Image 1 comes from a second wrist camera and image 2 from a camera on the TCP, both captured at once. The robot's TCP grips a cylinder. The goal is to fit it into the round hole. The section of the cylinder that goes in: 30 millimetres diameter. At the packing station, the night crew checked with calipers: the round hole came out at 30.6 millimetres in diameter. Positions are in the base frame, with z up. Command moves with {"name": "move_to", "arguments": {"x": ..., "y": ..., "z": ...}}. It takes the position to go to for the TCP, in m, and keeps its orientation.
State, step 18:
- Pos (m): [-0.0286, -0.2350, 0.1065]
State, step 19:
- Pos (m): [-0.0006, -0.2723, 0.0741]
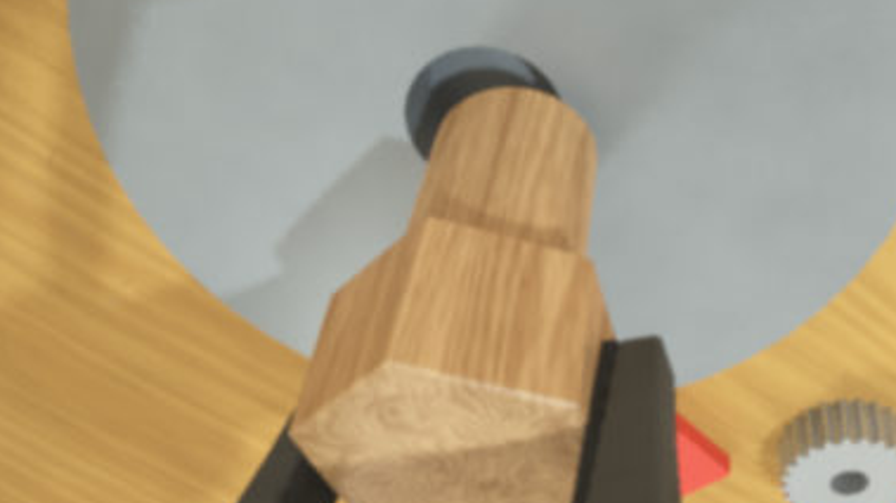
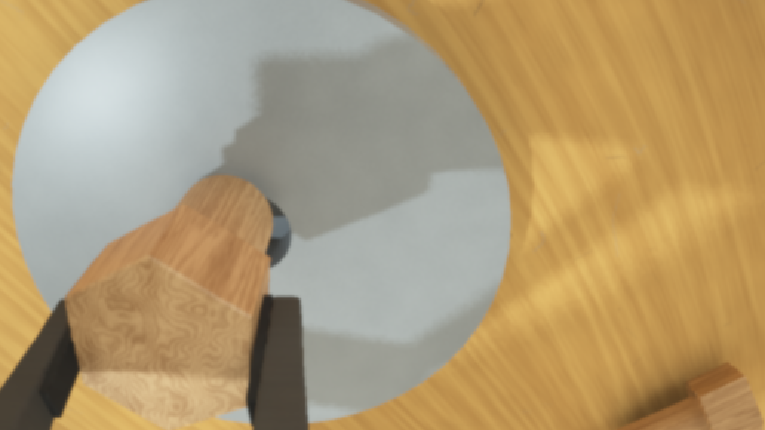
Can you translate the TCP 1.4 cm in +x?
{"name": "move_to", "arguments": {"x": 0.0134, "y": -0.2723, "z": 0.0741}}
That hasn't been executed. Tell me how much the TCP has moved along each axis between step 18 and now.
[0.0280, -0.0373, -0.0324]
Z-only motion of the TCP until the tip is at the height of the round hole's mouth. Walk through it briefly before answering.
Now at [-0.0006, -0.2723, 0.0741]
Move by [0.0000, 0.0000, -0.0034]
x: -0.0006 + 0.0000 = -0.0006
y: -0.2723 + 0.0000 = -0.2723
z: 0.0741 - 0.0034 = 0.0707
Final answer: {"name": "move_to", "arguments": {"x": -0.0006, "y": -0.2723, "z": 0.0707}}
